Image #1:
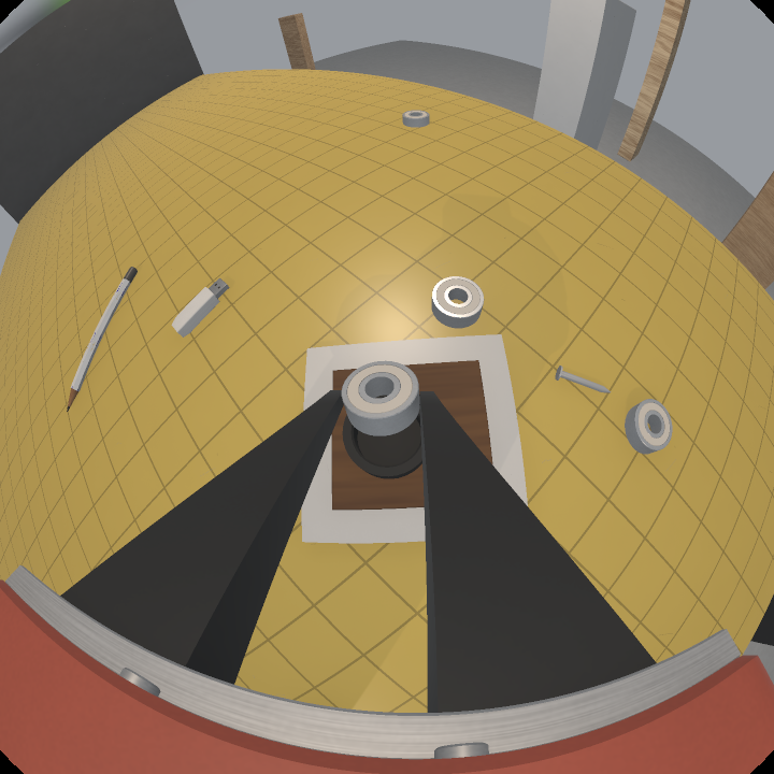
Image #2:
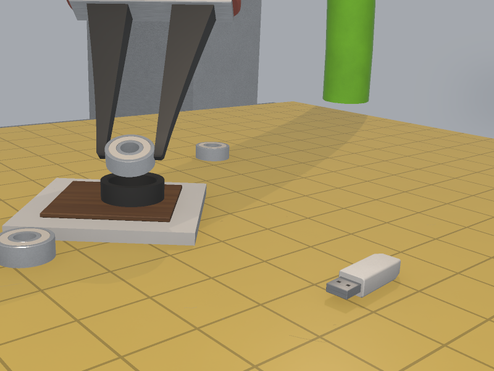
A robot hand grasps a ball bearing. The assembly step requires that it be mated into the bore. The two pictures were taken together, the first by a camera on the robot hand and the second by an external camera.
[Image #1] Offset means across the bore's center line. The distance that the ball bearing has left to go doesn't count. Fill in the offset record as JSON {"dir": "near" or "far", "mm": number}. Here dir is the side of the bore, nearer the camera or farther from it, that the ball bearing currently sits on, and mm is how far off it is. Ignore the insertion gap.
{"dir": "far", "mm": 7.5}
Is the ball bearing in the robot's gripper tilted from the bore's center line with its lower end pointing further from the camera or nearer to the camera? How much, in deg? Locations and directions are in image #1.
Nearer, 21 deg
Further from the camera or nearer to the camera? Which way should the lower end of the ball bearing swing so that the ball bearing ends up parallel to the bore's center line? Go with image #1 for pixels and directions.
Further
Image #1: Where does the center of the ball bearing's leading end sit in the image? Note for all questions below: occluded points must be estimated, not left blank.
(383, 405)
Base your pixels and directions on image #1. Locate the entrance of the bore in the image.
(387, 430)
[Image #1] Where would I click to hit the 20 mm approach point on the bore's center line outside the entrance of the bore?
(382, 418)
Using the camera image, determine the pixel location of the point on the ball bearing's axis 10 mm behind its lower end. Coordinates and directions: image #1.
(379, 389)
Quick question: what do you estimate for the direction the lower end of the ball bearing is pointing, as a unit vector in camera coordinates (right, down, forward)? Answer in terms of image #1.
[0.12, 0.67, 0.73]
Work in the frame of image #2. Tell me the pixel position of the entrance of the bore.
(132, 179)
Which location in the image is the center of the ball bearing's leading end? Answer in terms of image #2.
(130, 162)
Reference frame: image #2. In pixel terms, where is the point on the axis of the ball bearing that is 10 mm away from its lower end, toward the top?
(129, 149)
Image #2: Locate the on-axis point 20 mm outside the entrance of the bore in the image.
(132, 148)
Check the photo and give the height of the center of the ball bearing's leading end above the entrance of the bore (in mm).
12.9 mm
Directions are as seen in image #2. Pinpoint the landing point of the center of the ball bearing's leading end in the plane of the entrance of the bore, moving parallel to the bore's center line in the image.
(130, 182)
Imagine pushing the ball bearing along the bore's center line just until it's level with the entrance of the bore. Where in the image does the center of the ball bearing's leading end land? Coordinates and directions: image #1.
(386, 414)
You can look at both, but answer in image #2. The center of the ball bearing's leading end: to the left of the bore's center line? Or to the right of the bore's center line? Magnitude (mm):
Left, 1.1 mm
